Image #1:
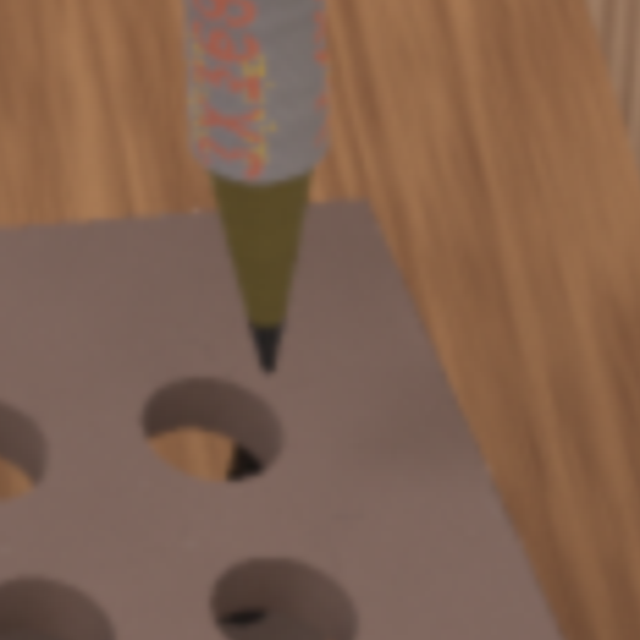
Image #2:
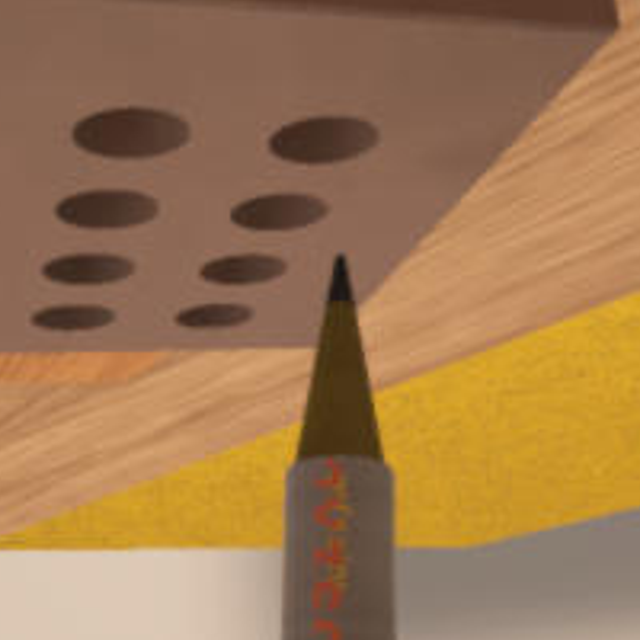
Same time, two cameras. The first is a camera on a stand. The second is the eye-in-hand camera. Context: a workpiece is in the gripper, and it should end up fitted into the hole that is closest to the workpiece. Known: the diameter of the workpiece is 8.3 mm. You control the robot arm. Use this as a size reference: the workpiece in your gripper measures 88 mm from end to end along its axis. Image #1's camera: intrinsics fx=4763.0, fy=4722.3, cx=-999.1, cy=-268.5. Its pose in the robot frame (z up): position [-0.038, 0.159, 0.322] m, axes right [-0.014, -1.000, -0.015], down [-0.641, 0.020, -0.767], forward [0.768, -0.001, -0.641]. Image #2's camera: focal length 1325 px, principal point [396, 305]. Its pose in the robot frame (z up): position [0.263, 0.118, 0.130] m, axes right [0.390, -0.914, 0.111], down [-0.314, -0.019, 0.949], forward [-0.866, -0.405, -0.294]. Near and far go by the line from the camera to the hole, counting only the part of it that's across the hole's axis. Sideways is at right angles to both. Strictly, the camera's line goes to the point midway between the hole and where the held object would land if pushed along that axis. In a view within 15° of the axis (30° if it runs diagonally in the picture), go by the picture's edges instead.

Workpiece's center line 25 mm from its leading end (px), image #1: [256, 62]
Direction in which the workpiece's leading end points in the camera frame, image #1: [0.17, 0.83, 0.53]
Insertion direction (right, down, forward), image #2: [-0.11, -0.95, 0.29]
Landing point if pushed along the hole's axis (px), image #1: [246, 462]
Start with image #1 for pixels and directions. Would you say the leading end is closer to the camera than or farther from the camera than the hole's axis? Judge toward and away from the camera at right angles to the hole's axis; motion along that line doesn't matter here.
Closer
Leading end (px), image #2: [340, 257]
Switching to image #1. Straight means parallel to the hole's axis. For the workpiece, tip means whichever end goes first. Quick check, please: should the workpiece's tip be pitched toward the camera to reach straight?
No
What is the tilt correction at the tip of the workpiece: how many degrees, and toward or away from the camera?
4° away from the camera
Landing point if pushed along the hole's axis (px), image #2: [330, 157]
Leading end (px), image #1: [268, 369]
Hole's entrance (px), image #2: [324, 141]
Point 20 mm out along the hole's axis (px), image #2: [348, 376]
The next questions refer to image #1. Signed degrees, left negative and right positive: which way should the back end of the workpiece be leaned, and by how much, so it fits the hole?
+11°
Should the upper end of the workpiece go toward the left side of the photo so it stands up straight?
No
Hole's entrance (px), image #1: [212, 428]
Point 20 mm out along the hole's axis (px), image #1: [259, 217]
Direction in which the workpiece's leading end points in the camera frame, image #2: [-0.02, -0.89, 0.46]
